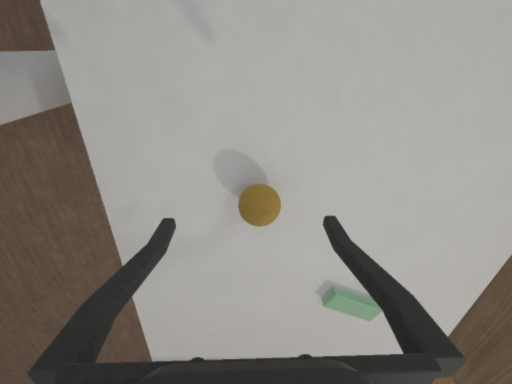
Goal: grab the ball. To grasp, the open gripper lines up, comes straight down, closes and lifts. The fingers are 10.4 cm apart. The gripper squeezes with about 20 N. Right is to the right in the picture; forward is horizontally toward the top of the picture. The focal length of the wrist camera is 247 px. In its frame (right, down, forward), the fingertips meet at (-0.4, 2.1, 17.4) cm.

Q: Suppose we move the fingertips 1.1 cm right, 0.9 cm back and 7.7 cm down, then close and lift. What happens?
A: The fingers miss it, and close on air.

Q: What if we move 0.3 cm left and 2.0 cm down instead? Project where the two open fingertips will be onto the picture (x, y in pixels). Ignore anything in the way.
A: (178, 207) and (312, 205)

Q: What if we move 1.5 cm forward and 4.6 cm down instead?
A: (186, 174) and (311, 173)
